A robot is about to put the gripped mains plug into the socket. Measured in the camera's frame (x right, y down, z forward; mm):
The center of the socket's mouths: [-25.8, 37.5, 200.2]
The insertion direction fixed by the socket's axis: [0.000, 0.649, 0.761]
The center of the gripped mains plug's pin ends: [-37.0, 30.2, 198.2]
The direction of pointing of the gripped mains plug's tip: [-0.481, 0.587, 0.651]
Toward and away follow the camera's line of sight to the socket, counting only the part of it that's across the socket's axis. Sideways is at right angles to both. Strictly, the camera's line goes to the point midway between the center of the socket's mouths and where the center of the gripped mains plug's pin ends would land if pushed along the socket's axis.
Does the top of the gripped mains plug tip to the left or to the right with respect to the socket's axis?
right
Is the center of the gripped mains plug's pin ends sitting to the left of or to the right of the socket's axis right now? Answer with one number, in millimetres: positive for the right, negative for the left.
-9.5
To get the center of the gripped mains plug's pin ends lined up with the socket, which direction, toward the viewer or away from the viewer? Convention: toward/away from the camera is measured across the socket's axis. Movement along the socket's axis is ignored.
toward
